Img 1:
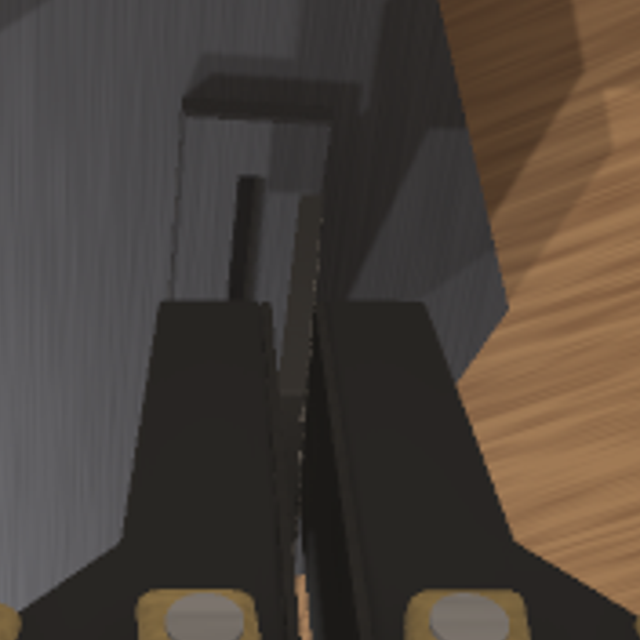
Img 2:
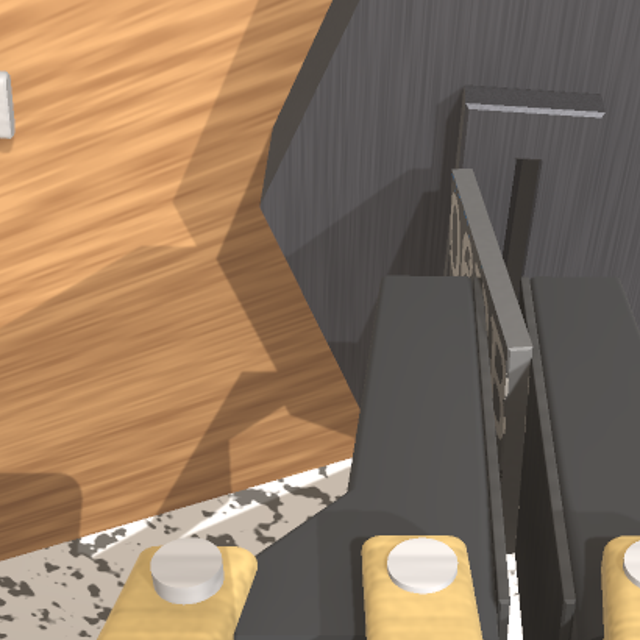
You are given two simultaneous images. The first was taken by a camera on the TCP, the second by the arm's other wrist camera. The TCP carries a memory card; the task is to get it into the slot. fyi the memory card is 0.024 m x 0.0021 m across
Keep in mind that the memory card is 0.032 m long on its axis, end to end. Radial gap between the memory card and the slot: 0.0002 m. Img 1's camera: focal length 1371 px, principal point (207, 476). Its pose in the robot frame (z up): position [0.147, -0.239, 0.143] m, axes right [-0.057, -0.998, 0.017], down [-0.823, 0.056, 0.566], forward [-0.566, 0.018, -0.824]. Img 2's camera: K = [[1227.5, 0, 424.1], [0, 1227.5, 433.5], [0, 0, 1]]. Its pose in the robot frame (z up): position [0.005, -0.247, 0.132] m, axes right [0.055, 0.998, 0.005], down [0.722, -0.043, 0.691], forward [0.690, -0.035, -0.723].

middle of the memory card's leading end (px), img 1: (304, 304)
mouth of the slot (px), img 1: (241, 294)
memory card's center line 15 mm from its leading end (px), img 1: (296, 393)
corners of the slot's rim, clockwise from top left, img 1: (240, 176), (266, 178), (243, 399), (219, 398)
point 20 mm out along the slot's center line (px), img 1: (250, 399)
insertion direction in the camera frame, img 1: [-0.02, -0.57, 0.82]
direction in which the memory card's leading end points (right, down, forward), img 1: [0.11, -0.62, 0.78]
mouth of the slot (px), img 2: (513, 257)
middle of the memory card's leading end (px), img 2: (458, 268)
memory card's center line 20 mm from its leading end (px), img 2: (489, 378)
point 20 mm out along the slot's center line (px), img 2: (525, 377)
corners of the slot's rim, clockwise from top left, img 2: (516, 160), (539, 161), (510, 344), (489, 342)
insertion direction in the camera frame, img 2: [0.00, -0.69, 0.72]
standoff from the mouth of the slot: 2 mm
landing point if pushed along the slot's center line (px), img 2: (458, 256)
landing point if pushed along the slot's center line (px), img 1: (303, 294)

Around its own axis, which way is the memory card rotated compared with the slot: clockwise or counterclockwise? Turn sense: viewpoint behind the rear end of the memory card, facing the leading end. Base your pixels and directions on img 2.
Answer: counterclockwise

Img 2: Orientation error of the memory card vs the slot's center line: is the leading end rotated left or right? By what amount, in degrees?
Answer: 7.5° left

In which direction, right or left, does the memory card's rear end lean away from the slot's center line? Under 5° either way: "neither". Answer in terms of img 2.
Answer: right

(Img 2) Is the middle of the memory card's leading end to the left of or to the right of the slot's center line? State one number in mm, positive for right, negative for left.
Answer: -6

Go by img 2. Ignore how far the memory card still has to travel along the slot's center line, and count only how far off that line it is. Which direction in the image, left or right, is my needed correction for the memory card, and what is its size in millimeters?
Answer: Right, 6 mm

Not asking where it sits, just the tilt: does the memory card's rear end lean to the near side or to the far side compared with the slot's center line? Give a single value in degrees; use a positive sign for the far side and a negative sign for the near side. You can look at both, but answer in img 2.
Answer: -3.6

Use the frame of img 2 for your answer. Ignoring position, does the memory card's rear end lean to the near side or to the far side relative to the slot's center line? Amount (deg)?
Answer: 3.6° to the near side

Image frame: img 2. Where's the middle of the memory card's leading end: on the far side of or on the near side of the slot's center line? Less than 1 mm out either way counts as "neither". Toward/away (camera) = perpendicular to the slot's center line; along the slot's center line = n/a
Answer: neither
